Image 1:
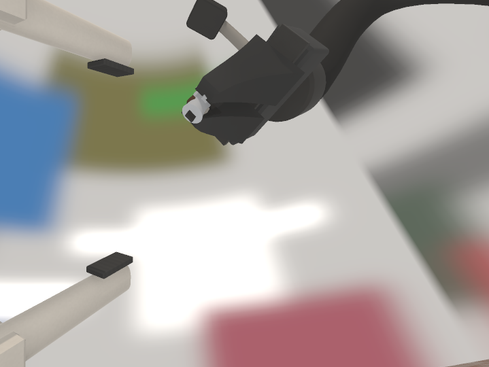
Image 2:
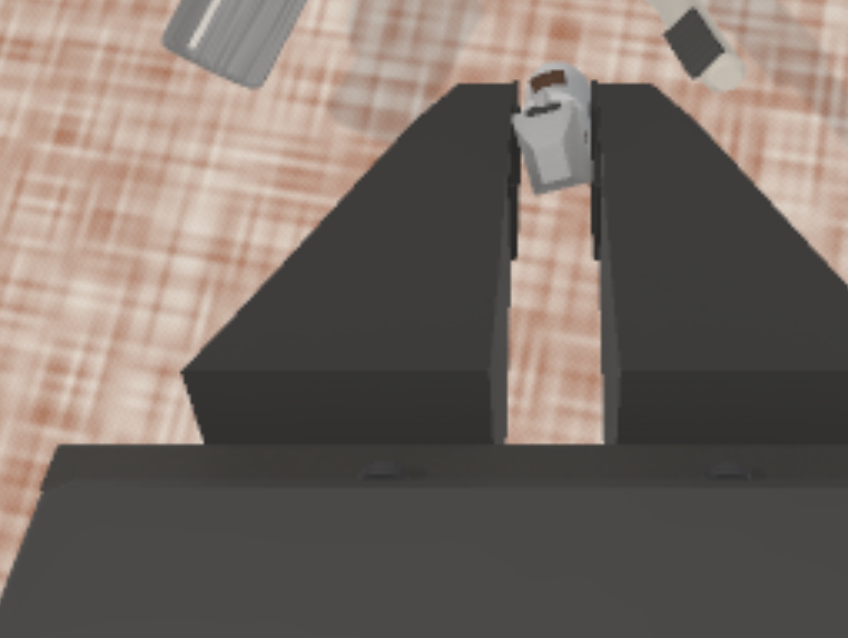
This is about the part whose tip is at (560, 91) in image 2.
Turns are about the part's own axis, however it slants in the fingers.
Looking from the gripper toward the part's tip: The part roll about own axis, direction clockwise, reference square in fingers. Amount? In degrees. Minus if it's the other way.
-15.3
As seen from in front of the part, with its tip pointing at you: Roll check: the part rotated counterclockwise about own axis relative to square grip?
no
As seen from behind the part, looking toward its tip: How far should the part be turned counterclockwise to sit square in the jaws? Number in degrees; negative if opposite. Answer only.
-15.3
